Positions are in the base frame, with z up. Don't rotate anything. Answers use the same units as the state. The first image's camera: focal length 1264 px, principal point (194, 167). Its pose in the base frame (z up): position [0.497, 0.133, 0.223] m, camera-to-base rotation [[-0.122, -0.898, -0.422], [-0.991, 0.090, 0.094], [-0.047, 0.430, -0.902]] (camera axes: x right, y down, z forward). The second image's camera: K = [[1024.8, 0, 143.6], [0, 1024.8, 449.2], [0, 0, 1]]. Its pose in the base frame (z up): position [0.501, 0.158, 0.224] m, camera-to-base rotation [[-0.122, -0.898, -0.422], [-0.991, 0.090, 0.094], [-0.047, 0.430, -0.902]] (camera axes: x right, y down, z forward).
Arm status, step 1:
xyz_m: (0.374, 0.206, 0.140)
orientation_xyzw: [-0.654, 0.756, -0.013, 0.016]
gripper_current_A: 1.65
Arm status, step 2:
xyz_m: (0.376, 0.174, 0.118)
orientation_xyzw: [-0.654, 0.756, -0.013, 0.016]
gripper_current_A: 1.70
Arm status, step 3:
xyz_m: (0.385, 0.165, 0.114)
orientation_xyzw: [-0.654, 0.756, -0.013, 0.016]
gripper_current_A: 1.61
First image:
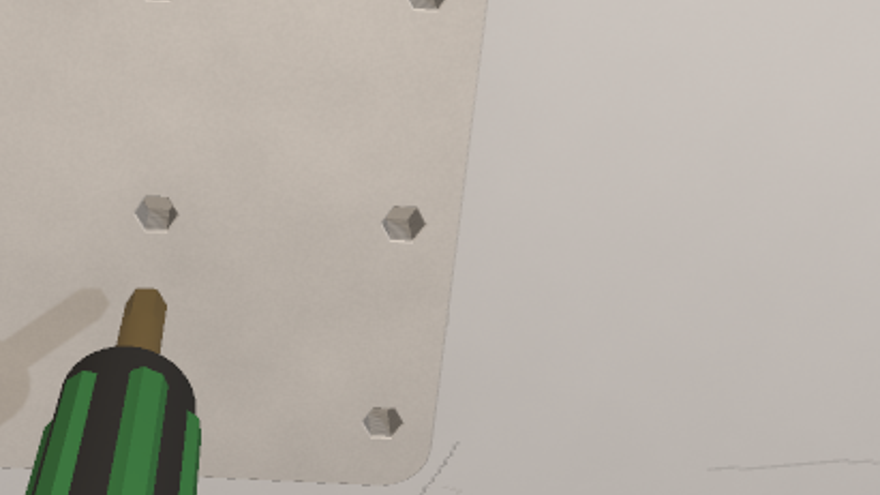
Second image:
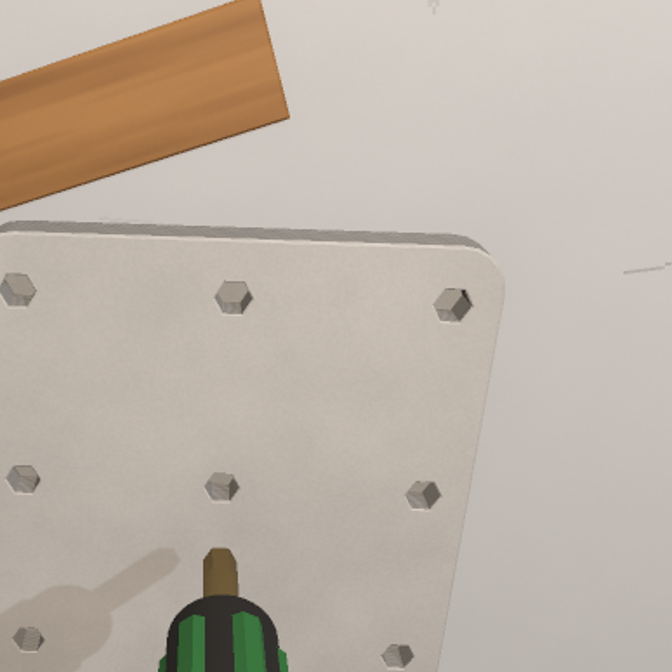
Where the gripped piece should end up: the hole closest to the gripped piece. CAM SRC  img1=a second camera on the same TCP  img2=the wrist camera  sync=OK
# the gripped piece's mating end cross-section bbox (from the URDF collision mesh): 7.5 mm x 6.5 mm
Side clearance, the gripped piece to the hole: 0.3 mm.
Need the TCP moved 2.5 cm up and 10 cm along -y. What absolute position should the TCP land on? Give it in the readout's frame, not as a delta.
(0.385, 0.065, 0.139)
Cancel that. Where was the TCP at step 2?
(0.376, 0.174, 0.118)
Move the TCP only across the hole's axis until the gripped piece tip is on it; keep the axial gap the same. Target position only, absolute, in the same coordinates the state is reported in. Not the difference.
(0.394, 0.163, 0.114)
